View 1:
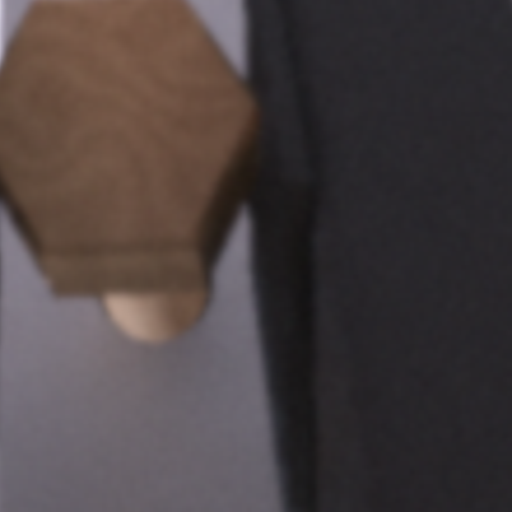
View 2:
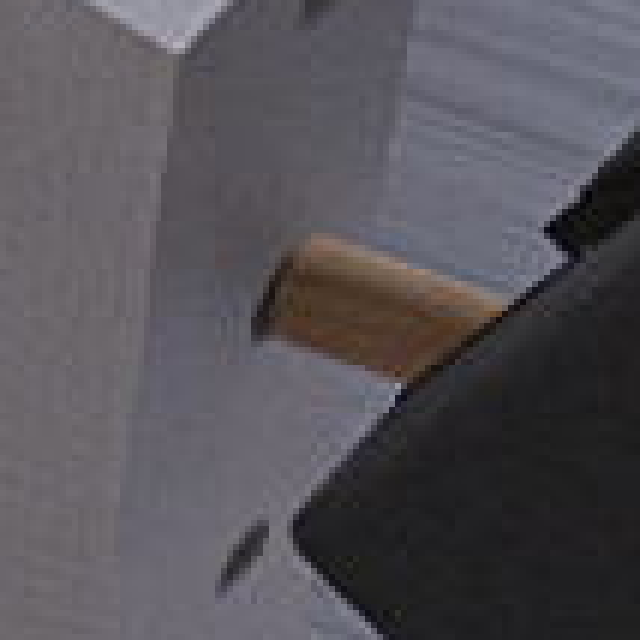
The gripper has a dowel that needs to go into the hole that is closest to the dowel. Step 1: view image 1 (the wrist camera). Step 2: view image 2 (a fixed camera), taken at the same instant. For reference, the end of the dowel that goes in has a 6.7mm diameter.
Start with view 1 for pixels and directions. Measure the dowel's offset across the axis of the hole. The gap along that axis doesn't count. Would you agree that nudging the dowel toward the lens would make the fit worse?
Yes

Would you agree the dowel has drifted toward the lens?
Yes

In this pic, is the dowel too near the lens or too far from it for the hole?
Too near

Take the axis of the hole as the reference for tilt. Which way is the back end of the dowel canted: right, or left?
It's canted left.

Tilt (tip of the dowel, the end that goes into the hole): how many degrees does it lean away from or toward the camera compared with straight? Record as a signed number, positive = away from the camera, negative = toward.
11°

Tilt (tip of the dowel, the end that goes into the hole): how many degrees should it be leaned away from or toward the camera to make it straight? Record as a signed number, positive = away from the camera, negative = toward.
-11°

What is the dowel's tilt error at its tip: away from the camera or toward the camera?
The tip is off by 11° away from the camera.
